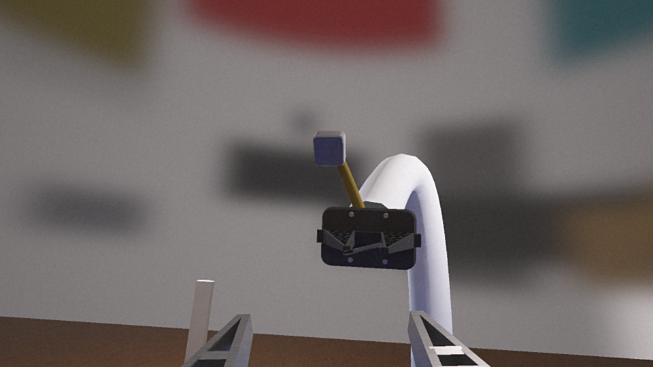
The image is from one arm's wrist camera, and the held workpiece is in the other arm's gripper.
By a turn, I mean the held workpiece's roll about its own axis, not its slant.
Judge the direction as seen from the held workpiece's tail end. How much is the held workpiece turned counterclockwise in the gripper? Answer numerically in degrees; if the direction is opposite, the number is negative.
-16.0

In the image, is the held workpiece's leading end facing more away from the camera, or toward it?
toward

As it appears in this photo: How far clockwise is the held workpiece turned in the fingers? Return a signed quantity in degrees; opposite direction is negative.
-16.0
